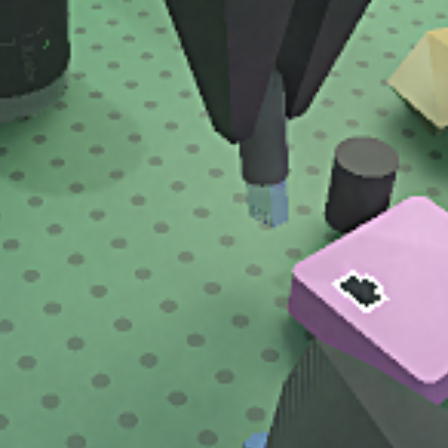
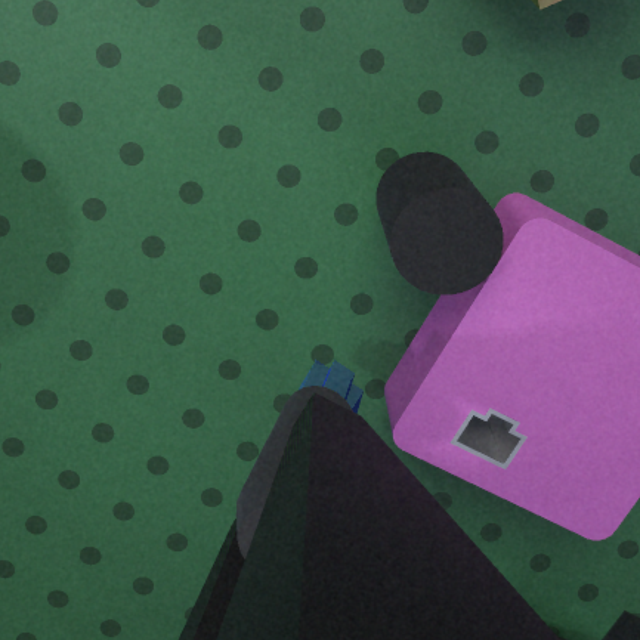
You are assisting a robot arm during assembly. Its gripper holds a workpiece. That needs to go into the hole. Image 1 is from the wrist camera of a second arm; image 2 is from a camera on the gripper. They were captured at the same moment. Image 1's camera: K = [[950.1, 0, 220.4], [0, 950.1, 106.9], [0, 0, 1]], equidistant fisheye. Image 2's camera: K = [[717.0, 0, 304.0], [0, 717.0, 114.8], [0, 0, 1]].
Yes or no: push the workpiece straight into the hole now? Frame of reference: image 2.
No. Tilt the workpiece's back end 10° to the right and 11° away from the viewer, pivoting on its tip. Shift the workpiece 29.9 mm to the right and 23.1 mm away from the viewer. Then guide it straight in.

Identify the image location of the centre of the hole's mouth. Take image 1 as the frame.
[359, 291]

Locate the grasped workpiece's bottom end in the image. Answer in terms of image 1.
[268, 218]

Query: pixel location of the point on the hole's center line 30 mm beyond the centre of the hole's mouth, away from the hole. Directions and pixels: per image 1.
[377, 216]

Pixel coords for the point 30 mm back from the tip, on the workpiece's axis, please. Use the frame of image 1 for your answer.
[262, 131]

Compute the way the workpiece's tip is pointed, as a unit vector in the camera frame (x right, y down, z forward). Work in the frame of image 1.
[0.08, 0.91, 0.39]

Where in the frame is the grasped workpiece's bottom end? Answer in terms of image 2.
[332, 387]

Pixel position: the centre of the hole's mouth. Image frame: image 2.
[488, 439]

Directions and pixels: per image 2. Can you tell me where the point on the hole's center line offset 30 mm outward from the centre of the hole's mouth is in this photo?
[531, 548]

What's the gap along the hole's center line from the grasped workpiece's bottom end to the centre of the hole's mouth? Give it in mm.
3.3 mm

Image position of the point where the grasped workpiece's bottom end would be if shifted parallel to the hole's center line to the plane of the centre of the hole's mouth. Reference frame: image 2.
[331, 378]

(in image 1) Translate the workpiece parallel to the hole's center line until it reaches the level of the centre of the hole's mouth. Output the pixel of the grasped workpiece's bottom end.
[267, 226]

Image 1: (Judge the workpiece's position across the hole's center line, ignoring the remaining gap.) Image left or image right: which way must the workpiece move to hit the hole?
Image right

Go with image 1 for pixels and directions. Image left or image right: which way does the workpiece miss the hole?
Image left
